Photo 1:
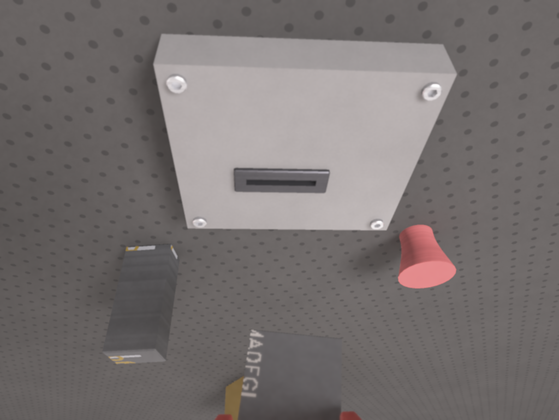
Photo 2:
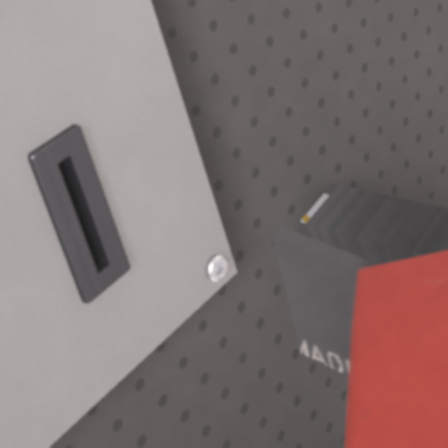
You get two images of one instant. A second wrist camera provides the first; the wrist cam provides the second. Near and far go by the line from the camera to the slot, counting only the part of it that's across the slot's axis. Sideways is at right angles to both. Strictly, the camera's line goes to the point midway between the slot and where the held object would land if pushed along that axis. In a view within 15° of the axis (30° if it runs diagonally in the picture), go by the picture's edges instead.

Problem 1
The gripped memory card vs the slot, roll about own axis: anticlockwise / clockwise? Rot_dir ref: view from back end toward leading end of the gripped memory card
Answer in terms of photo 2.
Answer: anticlockwise
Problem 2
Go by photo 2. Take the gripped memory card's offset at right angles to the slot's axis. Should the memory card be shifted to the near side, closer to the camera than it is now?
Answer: No
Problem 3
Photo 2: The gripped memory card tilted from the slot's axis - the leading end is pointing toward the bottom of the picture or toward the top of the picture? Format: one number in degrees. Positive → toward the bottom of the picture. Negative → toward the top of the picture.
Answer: -5
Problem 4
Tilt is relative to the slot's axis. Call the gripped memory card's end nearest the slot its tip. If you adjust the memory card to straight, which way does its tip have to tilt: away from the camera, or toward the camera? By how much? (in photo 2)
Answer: Away from the camera, 6 degrees
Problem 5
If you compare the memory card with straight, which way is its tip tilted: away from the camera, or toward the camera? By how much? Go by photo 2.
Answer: Toward the camera, 6 degrees
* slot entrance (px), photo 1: [281, 182]
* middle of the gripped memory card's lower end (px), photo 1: [296, 335]
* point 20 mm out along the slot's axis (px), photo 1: [283, 229]
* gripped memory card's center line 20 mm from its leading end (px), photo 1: [289, 417]
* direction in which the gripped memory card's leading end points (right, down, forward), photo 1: [0.10, -0.79, 0.61]
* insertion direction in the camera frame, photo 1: [-0.03, -0.79, 0.61]
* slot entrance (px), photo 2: [84, 215]
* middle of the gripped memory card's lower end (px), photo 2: [290, 290]
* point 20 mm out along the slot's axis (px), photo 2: [153, 236]
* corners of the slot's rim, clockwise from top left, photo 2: [57, 163], [70, 155], [109, 264], [98, 274]
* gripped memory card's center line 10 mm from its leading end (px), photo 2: [343, 314]
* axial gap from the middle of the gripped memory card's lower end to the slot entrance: 57.0 mm
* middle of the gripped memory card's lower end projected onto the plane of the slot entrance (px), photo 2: [63, 219]
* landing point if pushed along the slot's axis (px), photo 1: [287, 175]
